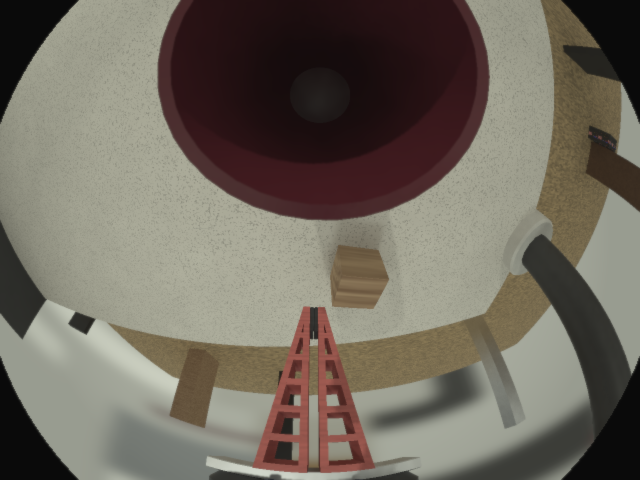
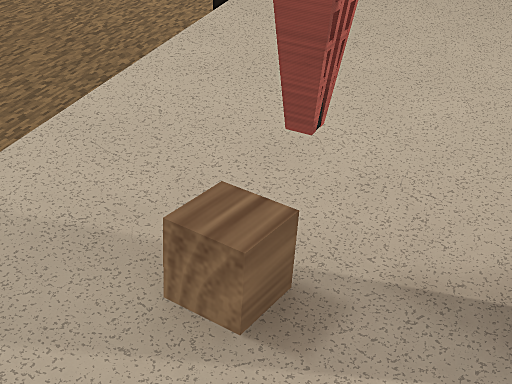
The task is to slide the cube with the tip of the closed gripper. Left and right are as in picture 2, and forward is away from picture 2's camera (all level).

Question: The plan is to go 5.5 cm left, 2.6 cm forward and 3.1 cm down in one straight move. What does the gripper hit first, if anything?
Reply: Nothing
